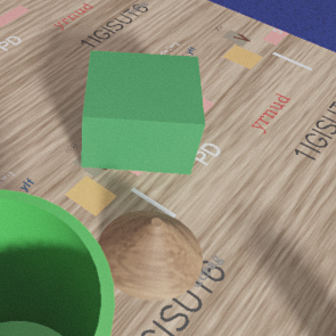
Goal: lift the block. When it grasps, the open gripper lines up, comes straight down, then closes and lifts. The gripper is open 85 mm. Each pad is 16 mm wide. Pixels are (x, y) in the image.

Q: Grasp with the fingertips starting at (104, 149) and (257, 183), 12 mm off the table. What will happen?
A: A finger hits the block on the way in.
